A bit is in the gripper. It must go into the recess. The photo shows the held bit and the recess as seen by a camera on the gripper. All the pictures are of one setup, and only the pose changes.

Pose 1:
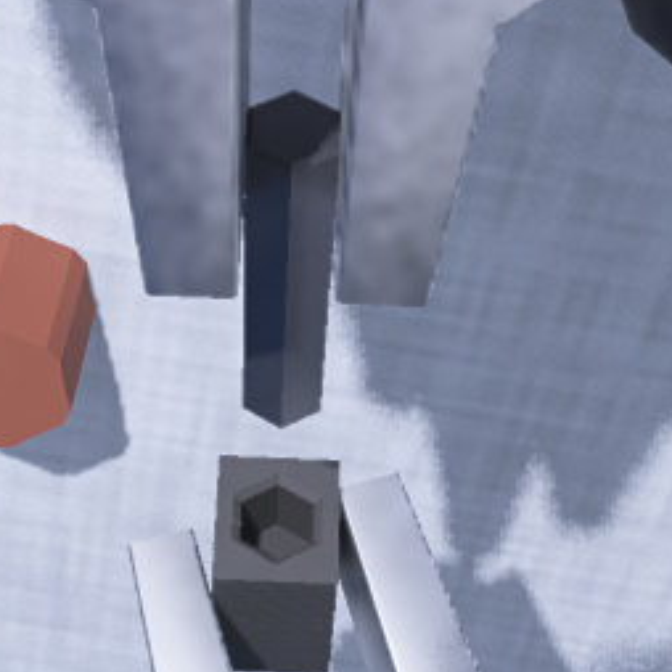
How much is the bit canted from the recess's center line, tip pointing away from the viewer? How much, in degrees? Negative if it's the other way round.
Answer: 0
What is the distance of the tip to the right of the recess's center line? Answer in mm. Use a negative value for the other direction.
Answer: 0
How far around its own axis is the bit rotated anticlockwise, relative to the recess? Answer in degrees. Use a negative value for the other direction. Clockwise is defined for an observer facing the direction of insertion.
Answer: 0
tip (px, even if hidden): (282, 392)
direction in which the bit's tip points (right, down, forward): [-0.01, 0.59, 0.81]

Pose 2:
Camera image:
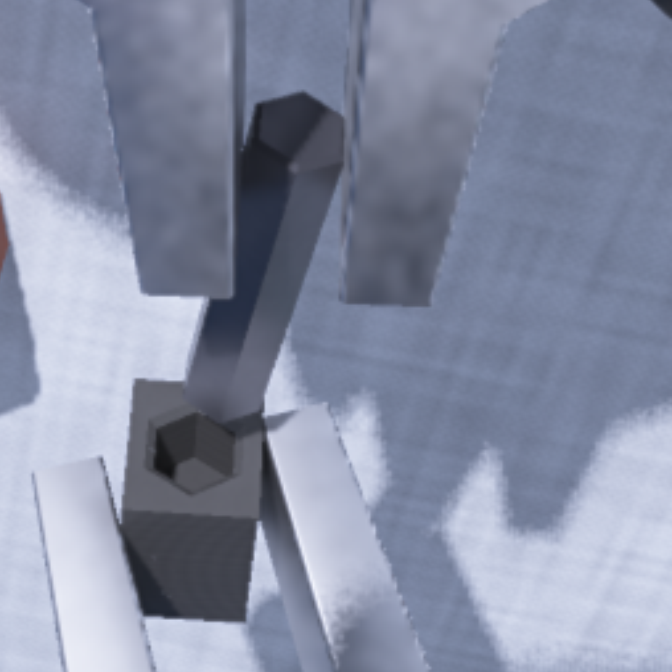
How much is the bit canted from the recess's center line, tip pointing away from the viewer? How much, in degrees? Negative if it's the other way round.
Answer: 0
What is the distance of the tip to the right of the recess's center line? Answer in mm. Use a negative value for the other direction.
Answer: 2
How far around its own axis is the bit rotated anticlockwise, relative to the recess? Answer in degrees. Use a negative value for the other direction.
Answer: -2
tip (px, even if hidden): (222, 388)
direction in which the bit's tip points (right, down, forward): [-0.17, 0.58, 0.80]

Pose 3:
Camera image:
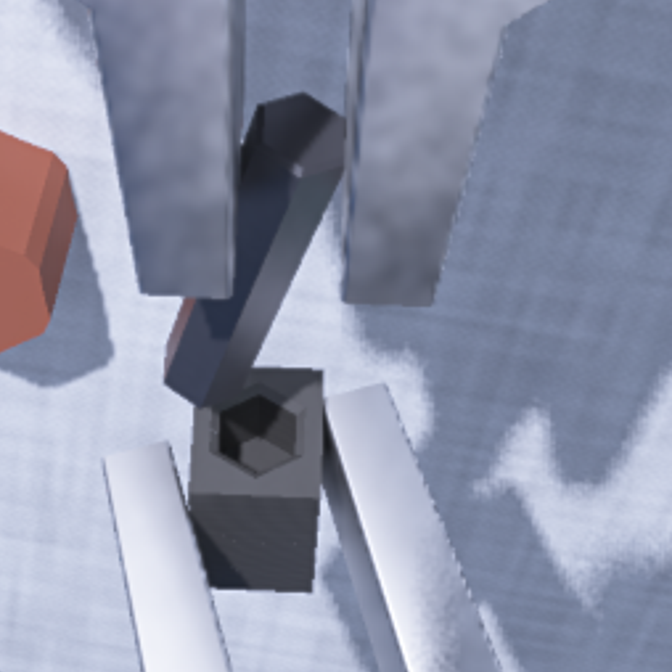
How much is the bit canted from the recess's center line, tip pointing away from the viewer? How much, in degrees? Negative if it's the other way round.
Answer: 0
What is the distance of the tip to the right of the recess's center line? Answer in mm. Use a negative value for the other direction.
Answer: -5
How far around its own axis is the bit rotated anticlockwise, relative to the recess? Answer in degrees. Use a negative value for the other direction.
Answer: 0
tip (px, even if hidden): (201, 372)
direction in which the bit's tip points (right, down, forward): [-0.22, 0.53, 0.81]

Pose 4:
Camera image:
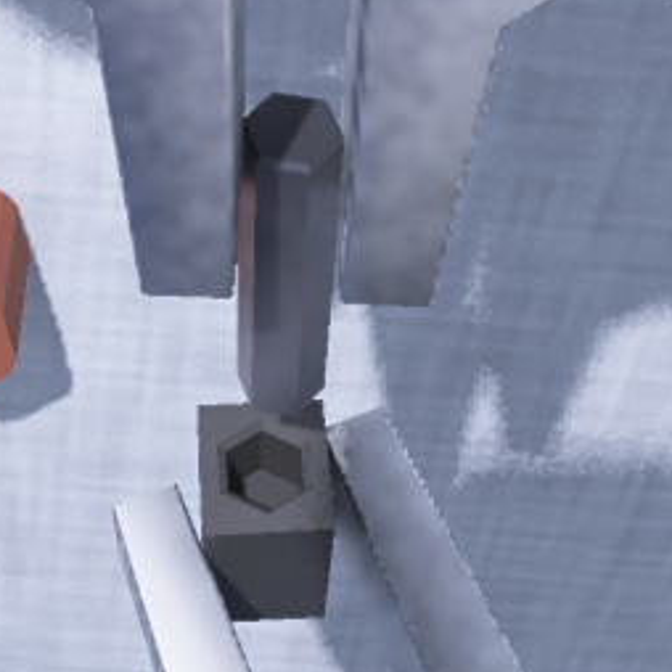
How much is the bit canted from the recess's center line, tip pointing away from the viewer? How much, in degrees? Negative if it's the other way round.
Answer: -1
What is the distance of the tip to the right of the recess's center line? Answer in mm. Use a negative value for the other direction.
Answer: 1
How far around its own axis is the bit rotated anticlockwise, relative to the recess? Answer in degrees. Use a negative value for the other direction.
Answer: 15
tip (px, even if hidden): (280, 382)
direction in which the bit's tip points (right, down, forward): [-0.01, 0.56, 0.83]
